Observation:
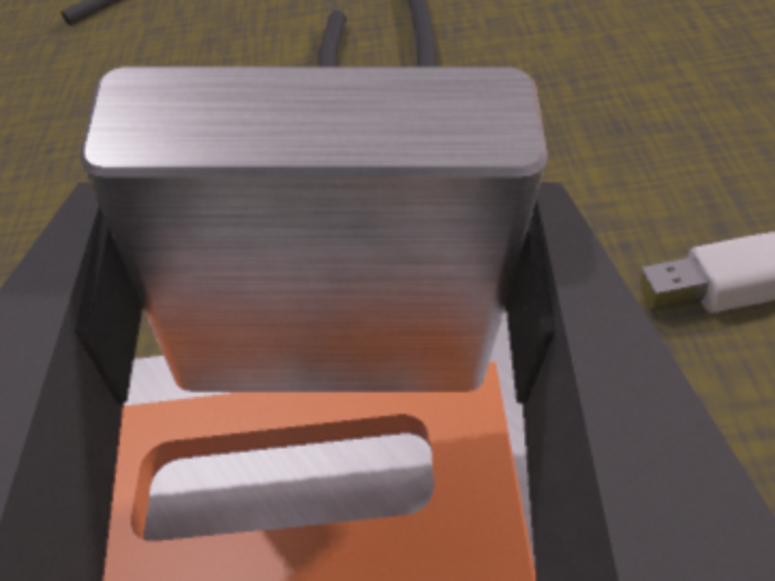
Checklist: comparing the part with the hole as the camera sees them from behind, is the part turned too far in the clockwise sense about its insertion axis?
Yes
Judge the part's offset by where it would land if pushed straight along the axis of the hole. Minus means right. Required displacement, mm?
12.8 mm
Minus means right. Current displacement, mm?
-12.8 mm
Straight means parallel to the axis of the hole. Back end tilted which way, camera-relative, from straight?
Toward the camera.
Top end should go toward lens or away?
away
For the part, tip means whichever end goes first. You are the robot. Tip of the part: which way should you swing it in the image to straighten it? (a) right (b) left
a
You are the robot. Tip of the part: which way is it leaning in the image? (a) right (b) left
b
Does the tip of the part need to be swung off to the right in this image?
Yes.
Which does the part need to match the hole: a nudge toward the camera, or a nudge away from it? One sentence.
It needs a nudge toward the camera.
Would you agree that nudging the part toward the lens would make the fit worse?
No
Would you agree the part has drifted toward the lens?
No
